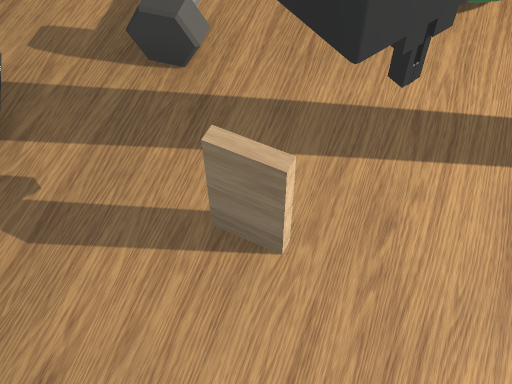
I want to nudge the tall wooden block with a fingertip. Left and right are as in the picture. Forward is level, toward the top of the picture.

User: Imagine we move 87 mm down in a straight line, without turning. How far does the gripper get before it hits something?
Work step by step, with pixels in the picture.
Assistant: Path of the gripper's tip: (403, 77) to (378, 170)
Height above the table: 136 mm to 49 mm
Nothing is in the way.
Answer: All the way
